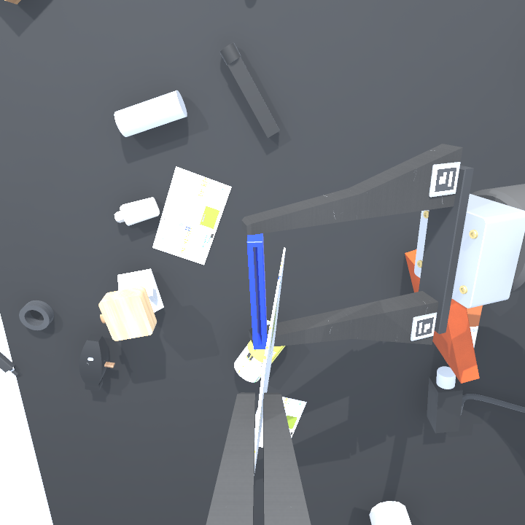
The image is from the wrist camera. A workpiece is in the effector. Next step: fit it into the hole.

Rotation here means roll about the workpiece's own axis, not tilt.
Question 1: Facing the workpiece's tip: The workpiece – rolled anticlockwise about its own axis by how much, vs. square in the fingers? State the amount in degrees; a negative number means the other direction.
5

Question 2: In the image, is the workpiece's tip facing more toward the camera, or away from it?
Away

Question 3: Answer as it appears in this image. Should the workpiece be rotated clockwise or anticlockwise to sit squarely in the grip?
Anticlockwise
